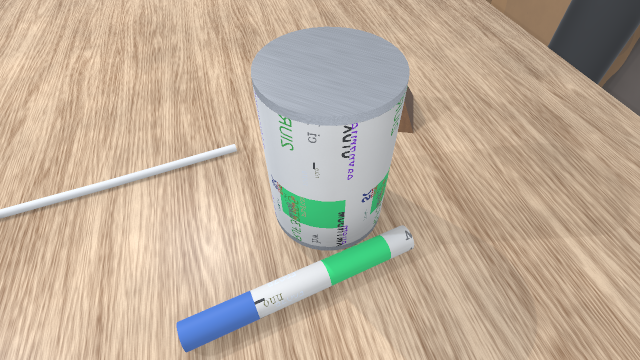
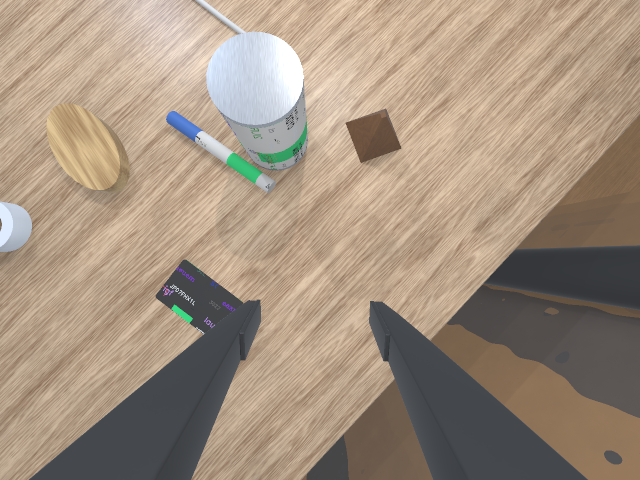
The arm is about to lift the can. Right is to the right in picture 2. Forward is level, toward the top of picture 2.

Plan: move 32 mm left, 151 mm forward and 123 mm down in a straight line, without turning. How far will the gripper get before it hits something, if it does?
About 165 mm
